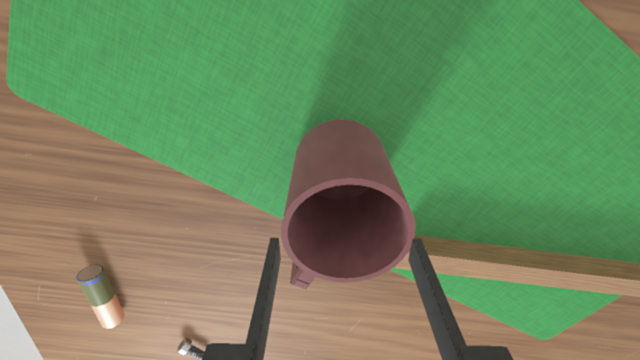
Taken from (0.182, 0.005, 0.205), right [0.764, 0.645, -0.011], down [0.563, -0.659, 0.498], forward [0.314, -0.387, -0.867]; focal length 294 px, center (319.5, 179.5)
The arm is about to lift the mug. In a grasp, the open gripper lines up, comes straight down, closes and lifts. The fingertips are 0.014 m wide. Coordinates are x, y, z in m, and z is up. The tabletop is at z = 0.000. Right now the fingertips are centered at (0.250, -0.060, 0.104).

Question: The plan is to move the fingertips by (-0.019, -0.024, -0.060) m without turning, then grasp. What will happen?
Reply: It's held firmly, and lifts cleanly.

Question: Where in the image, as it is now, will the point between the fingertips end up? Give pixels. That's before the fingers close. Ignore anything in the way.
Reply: (291, 189)
